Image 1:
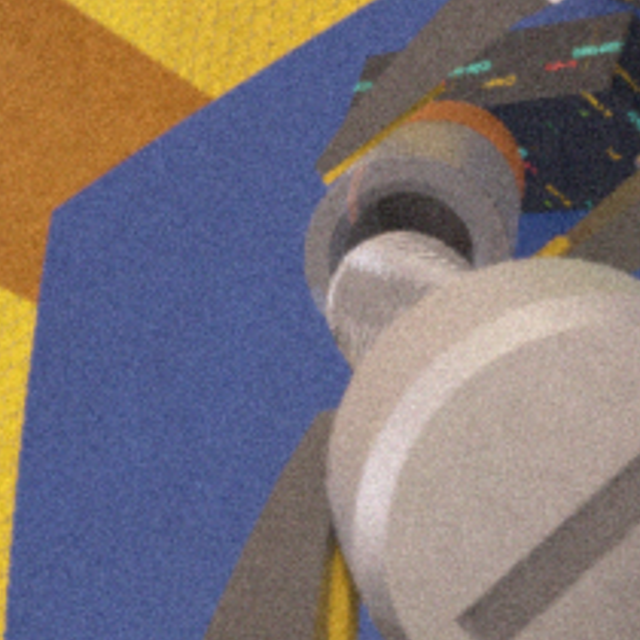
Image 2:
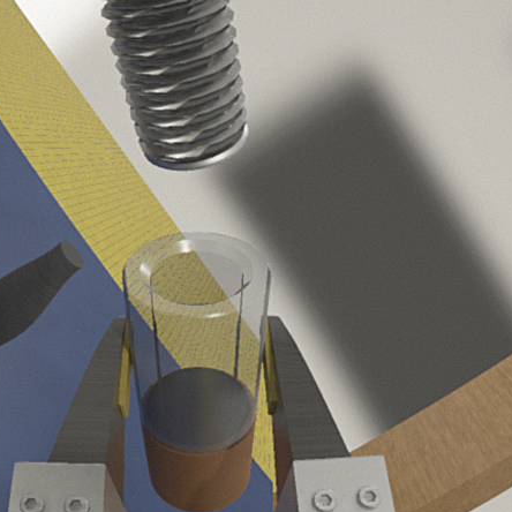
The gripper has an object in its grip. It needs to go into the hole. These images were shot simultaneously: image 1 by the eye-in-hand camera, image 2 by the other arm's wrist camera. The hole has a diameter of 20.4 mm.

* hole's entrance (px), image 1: [407, 260]
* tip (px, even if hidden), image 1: [398, 303]
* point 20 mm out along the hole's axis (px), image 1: [392, 292]
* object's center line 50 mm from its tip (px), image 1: [501, 424]
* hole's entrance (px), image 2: [196, 268]
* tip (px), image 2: [195, 140]
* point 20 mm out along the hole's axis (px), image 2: [197, 183]
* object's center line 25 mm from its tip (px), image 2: [168, 13]
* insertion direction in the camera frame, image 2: [-0.07, 0.74, 0.66]
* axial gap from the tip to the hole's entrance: 29.9 mm
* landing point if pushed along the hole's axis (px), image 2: [194, 274]
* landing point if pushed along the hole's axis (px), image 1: [420, 253]
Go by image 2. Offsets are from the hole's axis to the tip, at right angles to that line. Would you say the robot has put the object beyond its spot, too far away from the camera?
No
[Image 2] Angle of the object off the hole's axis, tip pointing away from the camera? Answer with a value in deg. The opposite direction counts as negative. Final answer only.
14
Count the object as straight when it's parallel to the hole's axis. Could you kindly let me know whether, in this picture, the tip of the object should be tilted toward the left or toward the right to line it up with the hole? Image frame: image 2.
The tip should be tilted toward the left.
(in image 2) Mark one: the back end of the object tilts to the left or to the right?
left
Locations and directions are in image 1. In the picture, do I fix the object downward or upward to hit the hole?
Fix it downward in the picture.
